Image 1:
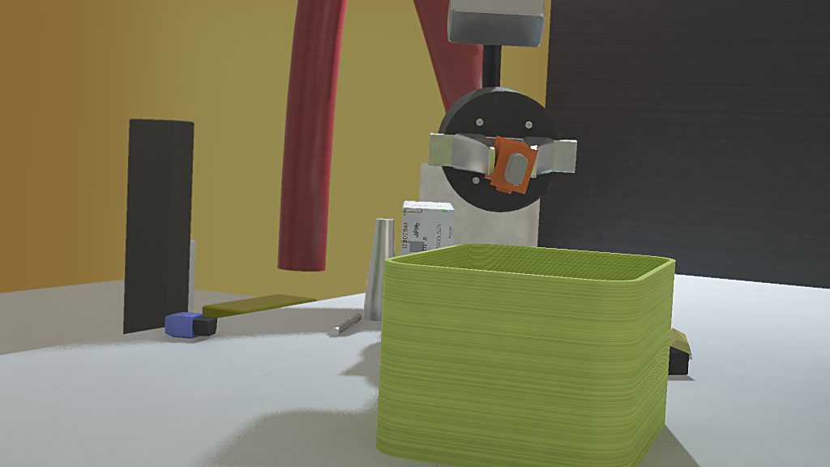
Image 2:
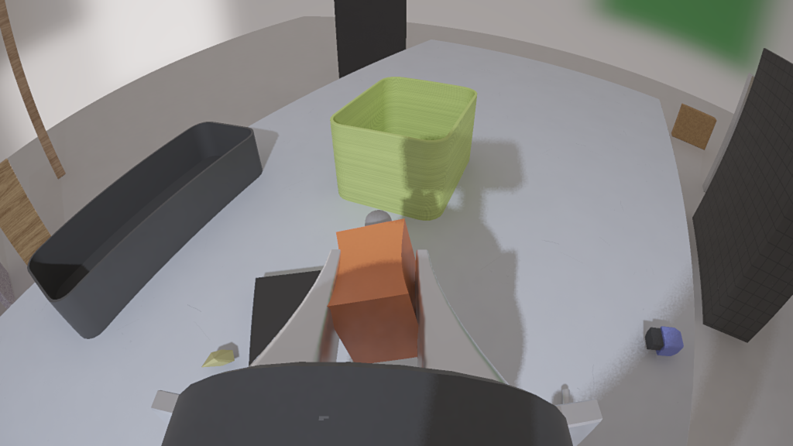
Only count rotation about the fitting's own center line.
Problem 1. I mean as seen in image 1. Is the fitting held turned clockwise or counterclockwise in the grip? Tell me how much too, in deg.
clockwise, 13°
